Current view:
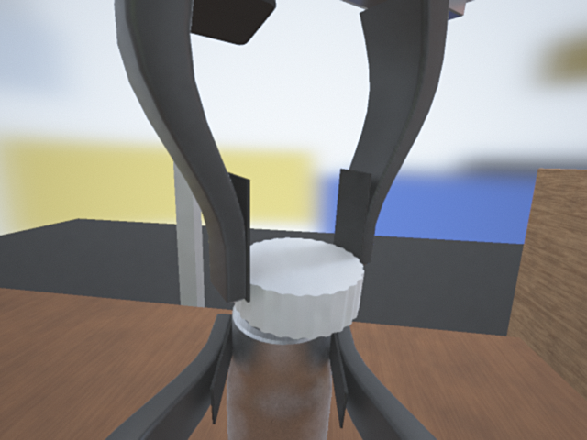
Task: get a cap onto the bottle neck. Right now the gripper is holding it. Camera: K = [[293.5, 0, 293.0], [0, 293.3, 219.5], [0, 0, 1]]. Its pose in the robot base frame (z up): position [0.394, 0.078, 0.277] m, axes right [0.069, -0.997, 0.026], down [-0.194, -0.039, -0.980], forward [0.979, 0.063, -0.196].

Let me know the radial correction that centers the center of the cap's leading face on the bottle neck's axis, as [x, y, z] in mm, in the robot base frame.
[6.4, 5.4, 0.7]
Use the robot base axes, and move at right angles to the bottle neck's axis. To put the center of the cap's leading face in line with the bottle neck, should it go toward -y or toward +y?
+y
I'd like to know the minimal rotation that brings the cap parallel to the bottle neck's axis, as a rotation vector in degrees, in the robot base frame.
[-1, 1, 0]
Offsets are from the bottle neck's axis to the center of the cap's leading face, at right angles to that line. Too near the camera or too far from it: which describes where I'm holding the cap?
Too near the camera.
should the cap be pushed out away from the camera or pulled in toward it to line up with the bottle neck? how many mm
pushed out away from the camera, 6.7 mm
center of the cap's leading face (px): (296, 297)
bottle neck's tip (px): (283, 308)
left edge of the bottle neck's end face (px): (235, 305)
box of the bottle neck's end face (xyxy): [234, 284, 331, 340]
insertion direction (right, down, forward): [-0.05, 0.96, 0.29]
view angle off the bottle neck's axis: 56.5°
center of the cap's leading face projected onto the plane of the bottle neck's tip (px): (295, 318)
